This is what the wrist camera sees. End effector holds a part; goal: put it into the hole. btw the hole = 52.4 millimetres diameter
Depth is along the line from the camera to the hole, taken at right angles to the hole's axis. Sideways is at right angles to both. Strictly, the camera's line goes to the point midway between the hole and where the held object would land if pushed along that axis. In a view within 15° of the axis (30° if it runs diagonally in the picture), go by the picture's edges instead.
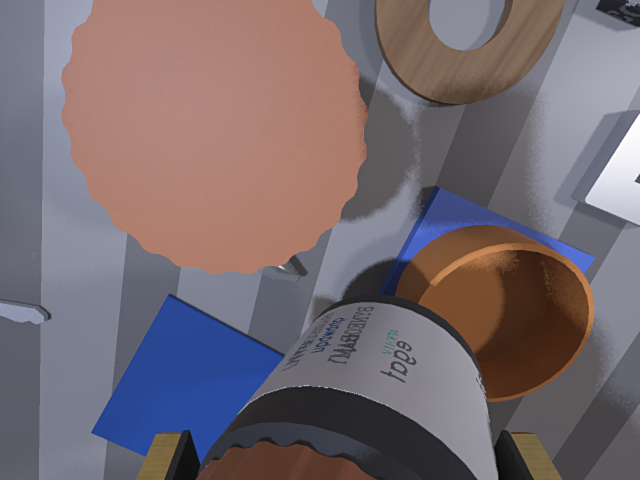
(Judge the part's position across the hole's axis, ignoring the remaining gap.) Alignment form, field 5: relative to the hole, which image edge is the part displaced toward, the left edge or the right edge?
Left edge
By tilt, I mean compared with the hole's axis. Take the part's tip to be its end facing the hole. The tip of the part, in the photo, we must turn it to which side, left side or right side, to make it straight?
left
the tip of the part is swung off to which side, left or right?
right
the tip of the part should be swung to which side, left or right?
left
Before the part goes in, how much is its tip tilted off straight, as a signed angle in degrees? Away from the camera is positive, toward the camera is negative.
+14°
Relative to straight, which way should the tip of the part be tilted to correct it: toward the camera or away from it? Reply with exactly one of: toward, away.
toward
